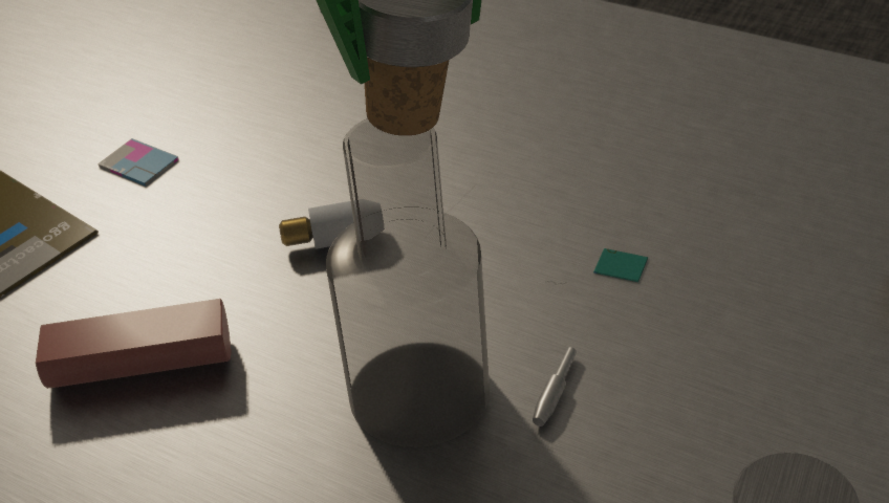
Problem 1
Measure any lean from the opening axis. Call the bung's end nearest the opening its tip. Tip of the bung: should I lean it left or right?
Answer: Right.

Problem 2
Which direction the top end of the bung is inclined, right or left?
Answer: It is inclined to the right.

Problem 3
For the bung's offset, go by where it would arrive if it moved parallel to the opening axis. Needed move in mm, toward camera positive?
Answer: -1 mm

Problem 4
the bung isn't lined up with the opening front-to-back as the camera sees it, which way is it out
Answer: forward, toward the camera

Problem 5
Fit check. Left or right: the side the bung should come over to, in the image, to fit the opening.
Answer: Left

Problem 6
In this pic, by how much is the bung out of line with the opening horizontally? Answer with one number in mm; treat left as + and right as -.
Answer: -5 mm
